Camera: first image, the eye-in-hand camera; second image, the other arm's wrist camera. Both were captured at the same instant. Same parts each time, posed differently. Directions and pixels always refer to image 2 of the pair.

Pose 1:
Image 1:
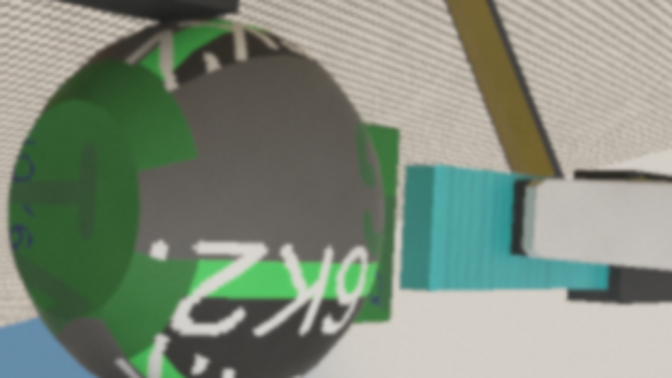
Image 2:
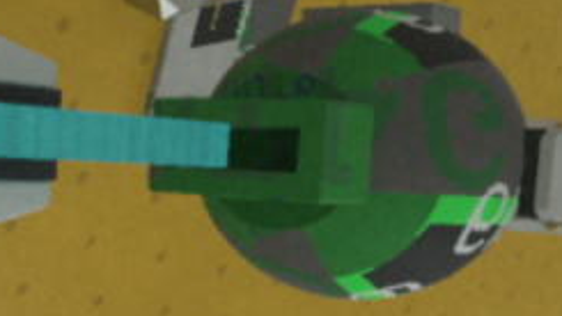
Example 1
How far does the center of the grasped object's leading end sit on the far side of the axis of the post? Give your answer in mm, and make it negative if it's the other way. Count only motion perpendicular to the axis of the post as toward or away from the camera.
0
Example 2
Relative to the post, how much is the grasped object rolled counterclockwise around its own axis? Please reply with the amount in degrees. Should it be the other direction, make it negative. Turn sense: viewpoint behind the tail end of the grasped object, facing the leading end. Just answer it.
0
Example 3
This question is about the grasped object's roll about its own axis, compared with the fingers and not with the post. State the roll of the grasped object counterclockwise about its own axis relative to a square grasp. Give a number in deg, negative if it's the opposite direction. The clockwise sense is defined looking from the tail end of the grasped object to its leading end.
0
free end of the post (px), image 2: (161, 143)

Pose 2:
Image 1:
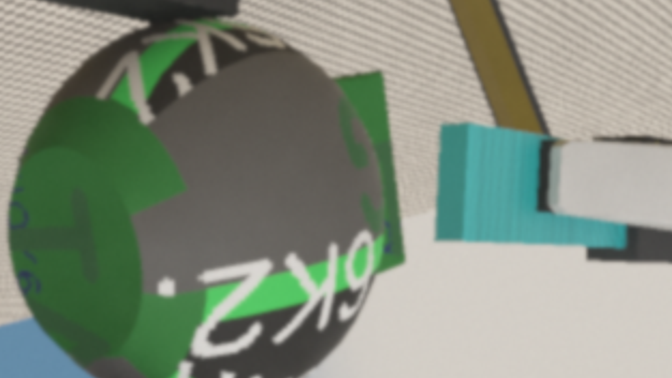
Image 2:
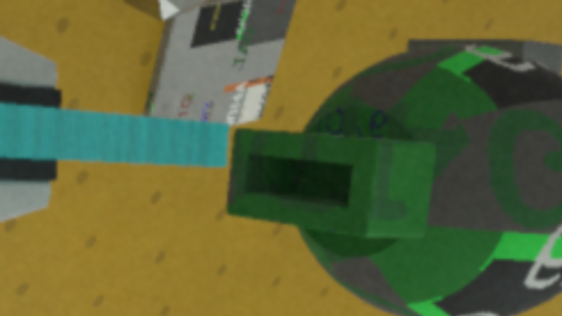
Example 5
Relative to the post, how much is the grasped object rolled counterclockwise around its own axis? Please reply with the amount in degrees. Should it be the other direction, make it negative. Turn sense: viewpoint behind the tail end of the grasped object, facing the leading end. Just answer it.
3
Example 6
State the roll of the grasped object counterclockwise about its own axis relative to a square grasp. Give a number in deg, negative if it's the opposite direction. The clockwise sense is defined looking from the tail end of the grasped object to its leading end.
3
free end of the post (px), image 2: (161, 143)

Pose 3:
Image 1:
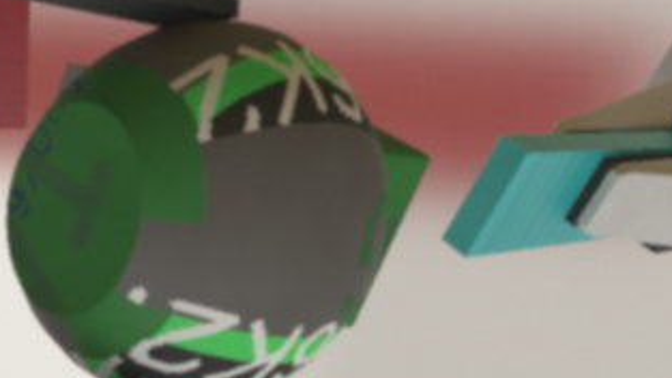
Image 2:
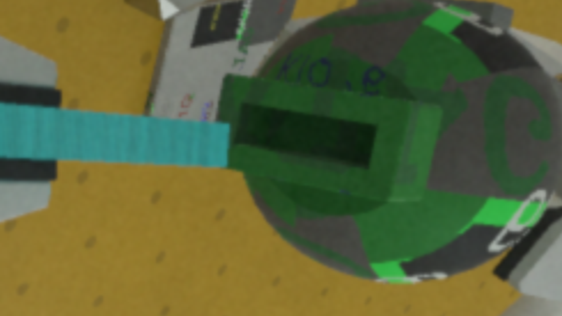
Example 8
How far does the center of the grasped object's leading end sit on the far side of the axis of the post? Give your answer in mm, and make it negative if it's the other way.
-5
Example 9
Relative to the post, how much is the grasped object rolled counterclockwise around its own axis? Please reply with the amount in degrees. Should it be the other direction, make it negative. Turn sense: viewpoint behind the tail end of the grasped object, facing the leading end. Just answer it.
8
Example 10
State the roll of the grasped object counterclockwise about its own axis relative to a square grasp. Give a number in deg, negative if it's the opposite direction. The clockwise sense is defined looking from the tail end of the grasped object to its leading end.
-26
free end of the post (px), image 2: (161, 143)

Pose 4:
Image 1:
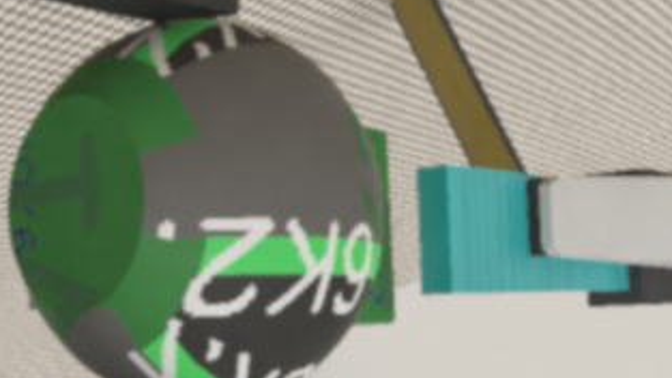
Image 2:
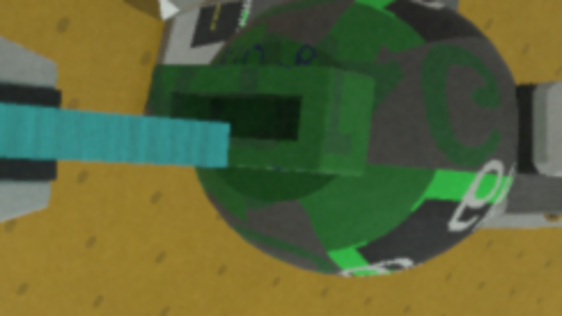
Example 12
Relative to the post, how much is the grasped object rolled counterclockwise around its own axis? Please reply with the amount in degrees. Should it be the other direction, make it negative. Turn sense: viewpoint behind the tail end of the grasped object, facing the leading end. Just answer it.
1
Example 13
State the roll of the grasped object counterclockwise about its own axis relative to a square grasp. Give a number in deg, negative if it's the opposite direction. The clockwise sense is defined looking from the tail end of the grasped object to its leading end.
7
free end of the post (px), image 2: (161, 143)

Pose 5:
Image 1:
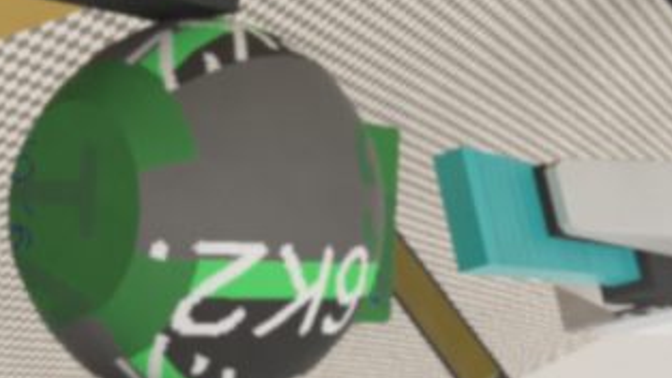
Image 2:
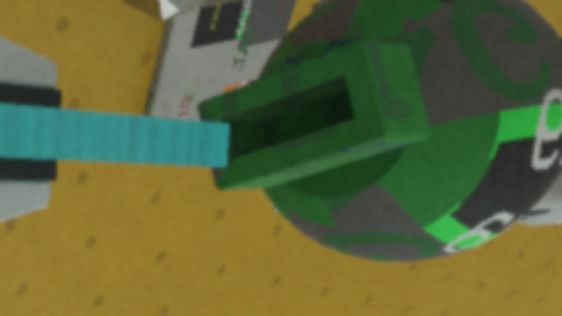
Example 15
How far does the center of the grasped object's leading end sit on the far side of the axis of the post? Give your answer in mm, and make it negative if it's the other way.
-3
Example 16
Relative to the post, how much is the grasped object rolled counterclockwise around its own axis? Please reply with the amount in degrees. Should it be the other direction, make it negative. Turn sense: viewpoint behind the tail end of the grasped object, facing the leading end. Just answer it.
-18
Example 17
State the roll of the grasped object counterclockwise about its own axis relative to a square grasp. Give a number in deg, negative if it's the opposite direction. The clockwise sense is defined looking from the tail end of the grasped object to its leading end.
0
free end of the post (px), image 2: (161, 143)
